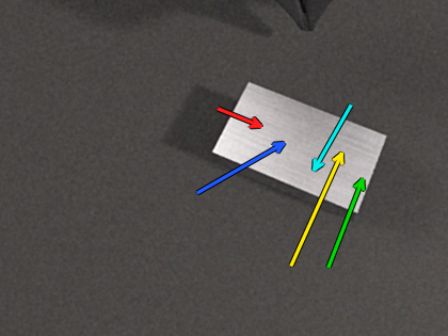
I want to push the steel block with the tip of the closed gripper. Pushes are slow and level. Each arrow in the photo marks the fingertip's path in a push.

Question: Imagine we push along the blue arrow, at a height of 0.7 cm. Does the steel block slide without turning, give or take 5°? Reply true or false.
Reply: false
